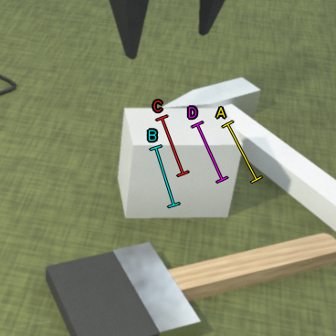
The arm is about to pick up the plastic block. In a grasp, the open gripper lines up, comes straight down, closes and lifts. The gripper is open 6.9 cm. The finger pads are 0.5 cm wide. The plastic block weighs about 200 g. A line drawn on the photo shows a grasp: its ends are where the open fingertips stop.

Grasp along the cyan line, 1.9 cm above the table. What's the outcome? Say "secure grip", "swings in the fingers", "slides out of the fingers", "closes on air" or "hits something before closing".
secure grip
